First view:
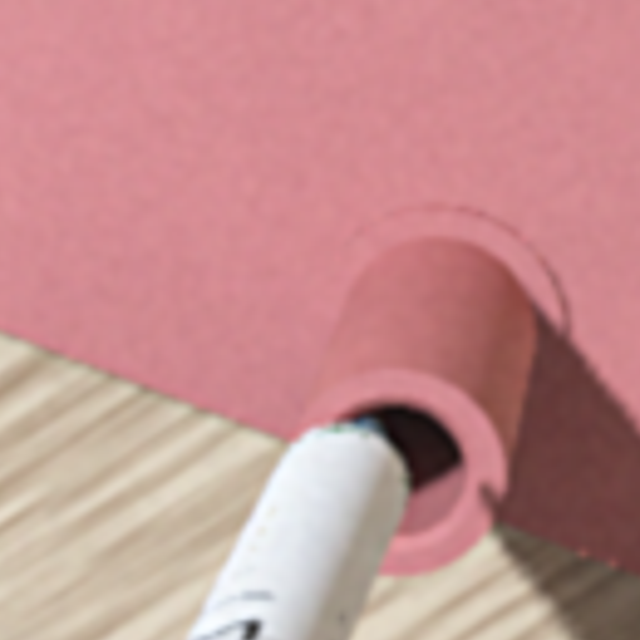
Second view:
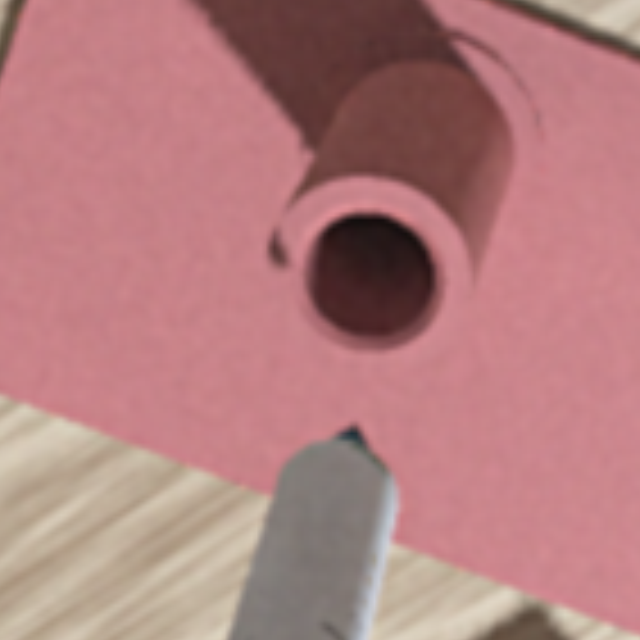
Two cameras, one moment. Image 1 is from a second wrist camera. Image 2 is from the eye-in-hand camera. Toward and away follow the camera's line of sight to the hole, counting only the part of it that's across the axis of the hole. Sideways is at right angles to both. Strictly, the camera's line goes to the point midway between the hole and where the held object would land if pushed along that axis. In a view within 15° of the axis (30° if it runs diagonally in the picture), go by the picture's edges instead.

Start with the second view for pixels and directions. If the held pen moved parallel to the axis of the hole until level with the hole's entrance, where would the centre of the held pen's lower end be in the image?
(375, 375)
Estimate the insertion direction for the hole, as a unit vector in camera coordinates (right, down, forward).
[-0.06, -0.35, 0.94]
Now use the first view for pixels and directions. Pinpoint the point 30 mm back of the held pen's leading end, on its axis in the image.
(302, 574)
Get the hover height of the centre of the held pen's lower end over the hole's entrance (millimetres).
12.3 mm
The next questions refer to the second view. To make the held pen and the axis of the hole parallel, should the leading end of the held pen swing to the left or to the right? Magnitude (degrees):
right, 2°
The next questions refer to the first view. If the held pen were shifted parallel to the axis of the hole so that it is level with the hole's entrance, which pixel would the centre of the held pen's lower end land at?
(390, 370)
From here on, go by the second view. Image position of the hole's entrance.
(368, 277)
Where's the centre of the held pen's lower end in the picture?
(354, 429)
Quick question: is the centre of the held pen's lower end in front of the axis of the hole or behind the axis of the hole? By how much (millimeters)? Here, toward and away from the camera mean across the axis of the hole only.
behind, 6.1 mm
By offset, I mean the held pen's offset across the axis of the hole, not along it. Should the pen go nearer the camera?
Yes
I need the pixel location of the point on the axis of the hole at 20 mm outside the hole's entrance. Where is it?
(331, 362)
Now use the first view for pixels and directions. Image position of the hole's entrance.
(395, 474)
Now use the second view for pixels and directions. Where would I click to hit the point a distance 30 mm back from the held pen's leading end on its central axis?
(312, 585)
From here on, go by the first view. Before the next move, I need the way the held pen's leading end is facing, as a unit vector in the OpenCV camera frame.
[-0.02, -0.29, 0.96]
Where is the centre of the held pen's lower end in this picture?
(372, 423)
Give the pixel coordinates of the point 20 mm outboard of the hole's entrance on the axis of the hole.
(367, 569)
